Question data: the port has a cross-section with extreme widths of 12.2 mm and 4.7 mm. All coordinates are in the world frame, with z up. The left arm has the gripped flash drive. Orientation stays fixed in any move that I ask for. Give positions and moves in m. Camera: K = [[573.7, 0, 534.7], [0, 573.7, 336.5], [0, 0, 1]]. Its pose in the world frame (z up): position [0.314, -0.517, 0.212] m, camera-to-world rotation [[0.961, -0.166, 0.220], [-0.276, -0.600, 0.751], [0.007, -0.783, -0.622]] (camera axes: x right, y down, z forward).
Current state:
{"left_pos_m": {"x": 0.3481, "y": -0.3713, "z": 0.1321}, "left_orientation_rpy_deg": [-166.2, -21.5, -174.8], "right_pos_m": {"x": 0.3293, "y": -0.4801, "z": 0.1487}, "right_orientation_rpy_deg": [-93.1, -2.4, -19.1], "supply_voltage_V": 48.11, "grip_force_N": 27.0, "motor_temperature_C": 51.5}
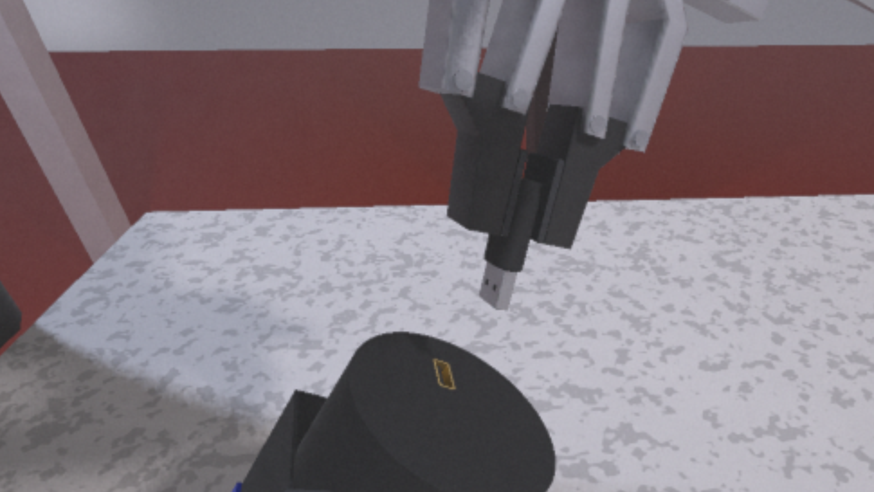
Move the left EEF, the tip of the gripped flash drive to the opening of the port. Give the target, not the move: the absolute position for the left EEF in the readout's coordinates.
{"x": 0.3313, "y": -0.3686, "z": 0.1052}

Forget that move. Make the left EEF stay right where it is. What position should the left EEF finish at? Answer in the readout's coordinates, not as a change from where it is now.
{"x": 0.3481, "y": -0.3713, "z": 0.1321}
